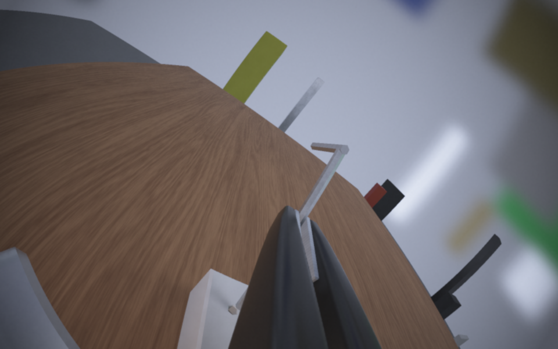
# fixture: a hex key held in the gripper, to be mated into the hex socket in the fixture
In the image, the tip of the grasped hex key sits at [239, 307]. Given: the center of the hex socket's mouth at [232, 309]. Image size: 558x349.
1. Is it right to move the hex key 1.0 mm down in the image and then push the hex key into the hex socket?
No. That move goes the wrong way. Swing the hex key's tail end 13 degrees down in the image and 14 degrees toward the camera, pivoting on its leading end. Shift the hex key 1.0 mm up in the image. Then guide it straight in.
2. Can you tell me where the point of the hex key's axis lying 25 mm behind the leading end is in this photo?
[267, 267]
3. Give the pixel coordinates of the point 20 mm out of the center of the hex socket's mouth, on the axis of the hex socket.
[256, 290]
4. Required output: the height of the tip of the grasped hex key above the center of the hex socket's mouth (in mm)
3.9 mm
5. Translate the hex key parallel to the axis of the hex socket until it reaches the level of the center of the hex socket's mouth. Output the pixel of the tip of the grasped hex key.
[234, 311]
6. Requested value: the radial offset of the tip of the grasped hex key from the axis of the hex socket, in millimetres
1.1 mm
